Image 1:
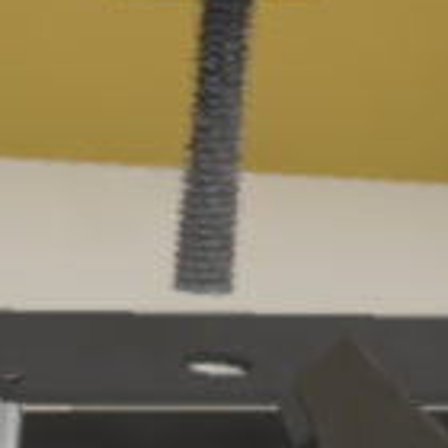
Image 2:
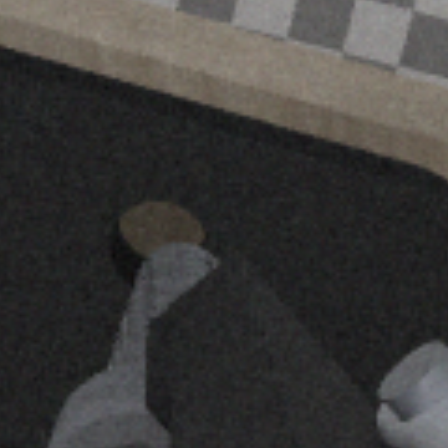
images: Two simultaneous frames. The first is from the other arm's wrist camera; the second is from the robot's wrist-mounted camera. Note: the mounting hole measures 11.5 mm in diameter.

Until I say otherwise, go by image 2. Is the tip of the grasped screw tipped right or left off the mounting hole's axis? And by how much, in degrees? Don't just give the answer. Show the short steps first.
Tip at [181, 283]
30 mm back along its center line: [157, 384]
If it were straight, that would be at [173, 359]
The difference has a component of 16.0 px left
At about 10.55 px/mm, that's 16.0 / 10.55 = 1.5 mm
Its rear end leans asin(1.5 / 30) = 3° that way, so its tip points right
Answer: 3° right

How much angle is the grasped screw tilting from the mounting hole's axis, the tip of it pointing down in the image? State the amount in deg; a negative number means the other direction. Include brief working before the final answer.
Tip at [181, 283]
30 mm back along its center line: [157, 384]
If it were straight, that would be at [173, 359]
The difference has a component of 25.8 px down in the image
At about 10.24 px/mm, that's 25.8 / 10.24 = 2.5 mm
Its rear end leans asin(2.5 / 30) = 5° that way, so its tip points up in the image
Answer: -5

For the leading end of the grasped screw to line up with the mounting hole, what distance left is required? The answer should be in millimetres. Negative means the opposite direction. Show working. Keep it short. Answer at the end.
Tip at [181, 283], mounting hole at [158, 250]
Gap along the axis ≈ 11.2 mm
Pushed straight in, it lands at [184, 260]
Its miss has a component of 26.4 px right
Scale that way ≈ 8.65 px/mm
Offset = 26.4 / 8.65 = 3.1 mm
Answer: 3.1
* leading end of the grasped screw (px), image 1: [202, 290]
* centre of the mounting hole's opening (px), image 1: [216, 362]
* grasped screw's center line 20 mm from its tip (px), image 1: [213, 157]
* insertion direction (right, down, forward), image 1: [-0.07, 0.97, 0.25]
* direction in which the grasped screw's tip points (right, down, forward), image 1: [-0.08, 0.99, 0.15]
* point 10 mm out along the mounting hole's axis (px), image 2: [154, 270]
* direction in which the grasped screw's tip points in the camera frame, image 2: [0.10, -0.22, 0.97]
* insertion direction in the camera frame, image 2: [0.05, -0.14, 0.99]
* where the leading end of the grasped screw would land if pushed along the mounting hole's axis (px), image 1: [195, 362]

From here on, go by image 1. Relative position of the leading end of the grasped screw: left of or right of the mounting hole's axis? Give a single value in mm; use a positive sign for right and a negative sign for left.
-3.2

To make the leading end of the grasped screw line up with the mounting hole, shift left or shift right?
right
